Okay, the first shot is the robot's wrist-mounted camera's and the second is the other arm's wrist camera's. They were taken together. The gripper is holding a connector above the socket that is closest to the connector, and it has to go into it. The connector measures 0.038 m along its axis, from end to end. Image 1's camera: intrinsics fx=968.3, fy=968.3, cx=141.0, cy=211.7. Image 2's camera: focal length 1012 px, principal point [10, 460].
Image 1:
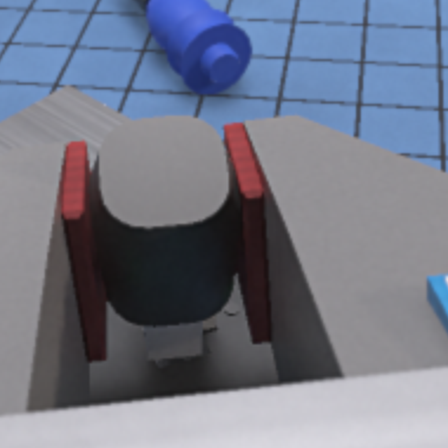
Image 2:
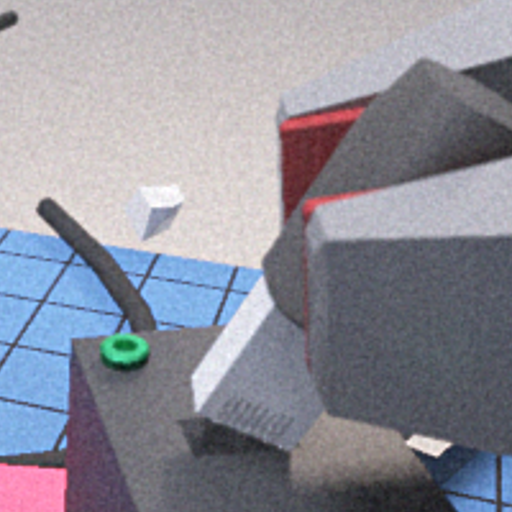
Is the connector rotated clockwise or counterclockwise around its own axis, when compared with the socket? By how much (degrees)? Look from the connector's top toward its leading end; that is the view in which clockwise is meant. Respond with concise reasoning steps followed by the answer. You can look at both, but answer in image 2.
Across its leading end, its midline runs from [193, 395] to [285, 434]
Matched to the socket, that would run from [195, 403] to [282, 426]
So it's rolled about 13° clockwise
=> Clockwise, 13°

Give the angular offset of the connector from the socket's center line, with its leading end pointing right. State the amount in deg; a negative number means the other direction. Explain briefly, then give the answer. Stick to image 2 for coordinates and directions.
Leading end at [239, 415]
30 mm back along its center line: [417, 179]
If it were straight, that would be at [286, 147]
The difference has a component of 137.2 px right
At about 11.47 px/mm, that's 137.2 / 11.47 = 12.0 mm
Its top leans asin(12.0 / 30) = 24° that way, so its leading end points left
=> -24
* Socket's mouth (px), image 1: [169, 327]
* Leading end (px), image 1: [169, 313]
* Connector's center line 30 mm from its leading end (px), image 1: [165, 209]
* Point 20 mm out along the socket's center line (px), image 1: [161, 207]
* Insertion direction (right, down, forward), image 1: [0.07, 0.76, 0.65]
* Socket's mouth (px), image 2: [237, 432]
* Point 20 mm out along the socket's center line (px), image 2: [265, 270]
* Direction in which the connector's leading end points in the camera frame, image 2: [-0.40, 0.69, 0.61]
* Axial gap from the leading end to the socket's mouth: 2.4 mm
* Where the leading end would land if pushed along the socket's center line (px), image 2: [236, 432]
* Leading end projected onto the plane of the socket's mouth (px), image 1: [170, 326]
